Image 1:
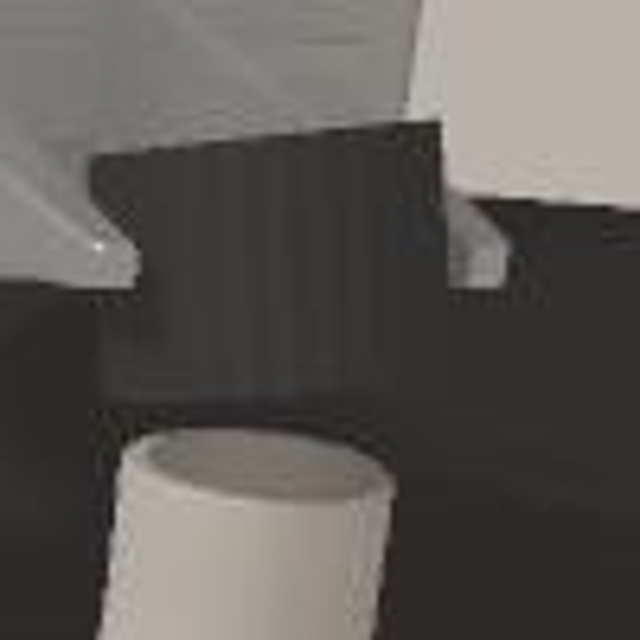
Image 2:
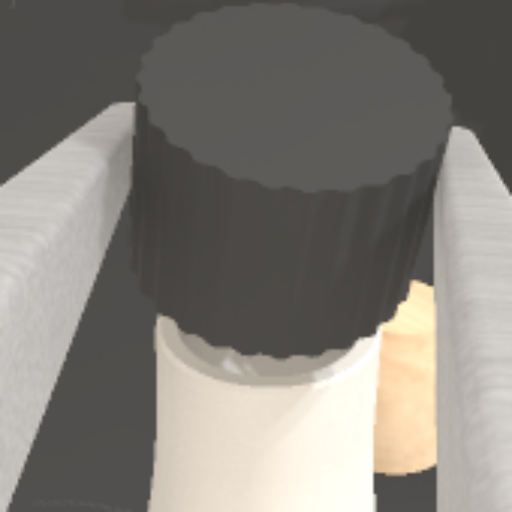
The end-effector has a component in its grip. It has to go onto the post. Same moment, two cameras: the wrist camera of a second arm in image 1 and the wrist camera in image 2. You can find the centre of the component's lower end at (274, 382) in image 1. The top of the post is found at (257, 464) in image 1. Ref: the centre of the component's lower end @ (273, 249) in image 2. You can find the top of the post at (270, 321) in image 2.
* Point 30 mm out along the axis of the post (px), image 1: (293, 176)
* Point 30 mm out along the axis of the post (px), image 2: (278, 99)
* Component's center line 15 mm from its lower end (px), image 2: (287, 155)
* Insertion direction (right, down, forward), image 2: [-0.07, 0.91, 0.41]
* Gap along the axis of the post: 0.0093 m
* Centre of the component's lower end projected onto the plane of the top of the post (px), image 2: (271, 313)
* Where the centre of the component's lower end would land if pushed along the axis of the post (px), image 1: (263, 468)

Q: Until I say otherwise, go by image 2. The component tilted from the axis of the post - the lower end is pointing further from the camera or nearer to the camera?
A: Further

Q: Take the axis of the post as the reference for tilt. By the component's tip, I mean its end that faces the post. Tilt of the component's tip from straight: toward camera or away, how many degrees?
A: Away, 13°

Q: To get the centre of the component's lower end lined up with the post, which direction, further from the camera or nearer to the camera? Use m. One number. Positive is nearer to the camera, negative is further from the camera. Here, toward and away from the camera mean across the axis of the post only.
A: 0.0017

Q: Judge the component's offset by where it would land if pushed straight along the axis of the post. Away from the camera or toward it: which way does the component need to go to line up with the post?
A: toward
